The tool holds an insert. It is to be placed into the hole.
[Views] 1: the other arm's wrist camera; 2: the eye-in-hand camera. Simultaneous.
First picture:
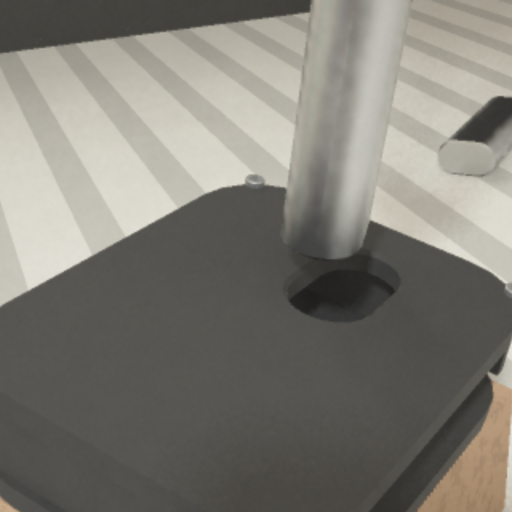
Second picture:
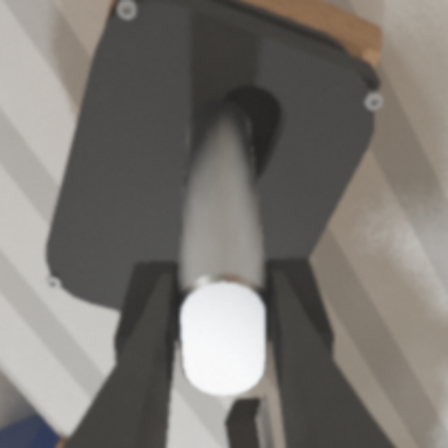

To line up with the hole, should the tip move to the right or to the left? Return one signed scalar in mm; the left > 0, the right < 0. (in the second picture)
-6

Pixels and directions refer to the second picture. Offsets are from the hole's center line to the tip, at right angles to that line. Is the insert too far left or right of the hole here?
left

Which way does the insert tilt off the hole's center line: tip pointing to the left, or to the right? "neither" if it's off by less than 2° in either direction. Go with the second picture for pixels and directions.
neither

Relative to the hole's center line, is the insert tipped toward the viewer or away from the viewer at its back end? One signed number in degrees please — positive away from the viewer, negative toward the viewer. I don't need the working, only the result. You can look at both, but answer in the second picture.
0

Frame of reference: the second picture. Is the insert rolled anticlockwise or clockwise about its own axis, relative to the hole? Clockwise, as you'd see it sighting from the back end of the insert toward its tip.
anticlockwise

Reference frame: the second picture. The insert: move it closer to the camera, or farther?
Farther

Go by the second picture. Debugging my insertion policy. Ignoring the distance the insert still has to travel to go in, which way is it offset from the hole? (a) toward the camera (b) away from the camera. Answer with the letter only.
a
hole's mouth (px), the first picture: (345, 282)
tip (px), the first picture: (325, 229)
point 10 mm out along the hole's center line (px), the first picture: (353, 243)
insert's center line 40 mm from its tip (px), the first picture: (356, 43)
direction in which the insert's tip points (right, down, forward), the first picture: [-0.13, 0.78, 0.61]
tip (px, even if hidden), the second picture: (219, 149)
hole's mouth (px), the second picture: (241, 138)
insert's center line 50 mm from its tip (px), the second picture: (221, 247)
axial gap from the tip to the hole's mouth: 11 mm
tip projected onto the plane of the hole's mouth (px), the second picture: (219, 132)
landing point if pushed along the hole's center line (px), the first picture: (318, 271)

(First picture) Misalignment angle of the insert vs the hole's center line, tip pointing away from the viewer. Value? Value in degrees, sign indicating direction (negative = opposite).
0
